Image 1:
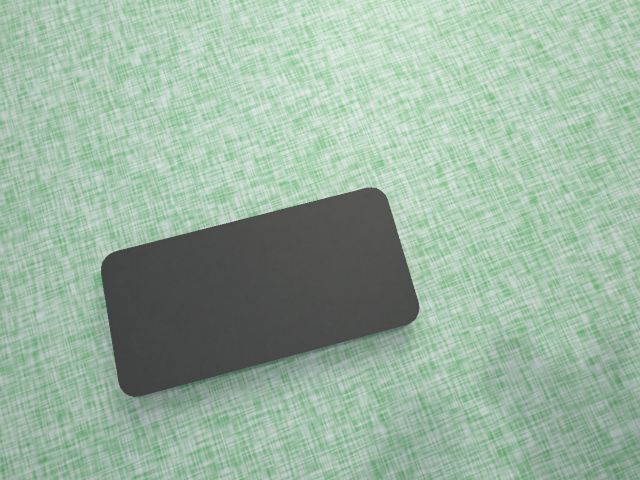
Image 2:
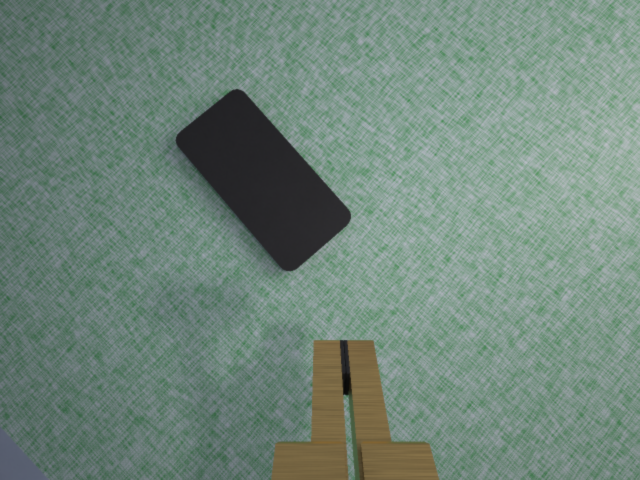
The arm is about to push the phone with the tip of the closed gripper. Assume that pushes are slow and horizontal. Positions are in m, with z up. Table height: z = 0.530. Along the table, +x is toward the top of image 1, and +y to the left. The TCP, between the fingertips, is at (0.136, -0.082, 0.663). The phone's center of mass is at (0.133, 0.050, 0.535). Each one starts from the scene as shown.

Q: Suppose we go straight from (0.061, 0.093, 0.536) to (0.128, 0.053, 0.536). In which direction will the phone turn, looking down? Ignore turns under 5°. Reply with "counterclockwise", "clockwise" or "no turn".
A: clockwise

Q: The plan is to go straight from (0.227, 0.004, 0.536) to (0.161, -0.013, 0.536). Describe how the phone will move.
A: It slides, and turns clockwise by about 20° (seen from above).

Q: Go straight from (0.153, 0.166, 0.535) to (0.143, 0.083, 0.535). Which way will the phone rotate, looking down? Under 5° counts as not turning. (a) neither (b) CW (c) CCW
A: a

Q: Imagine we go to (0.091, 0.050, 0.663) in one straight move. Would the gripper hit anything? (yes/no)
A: no

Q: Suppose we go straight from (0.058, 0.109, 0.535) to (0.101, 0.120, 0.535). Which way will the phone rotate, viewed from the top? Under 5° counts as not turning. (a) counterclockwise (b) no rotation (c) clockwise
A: c

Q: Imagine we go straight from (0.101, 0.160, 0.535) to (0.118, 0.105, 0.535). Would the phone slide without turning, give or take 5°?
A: Yes.

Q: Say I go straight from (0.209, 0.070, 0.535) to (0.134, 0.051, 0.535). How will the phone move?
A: It slides along with almost no turn.
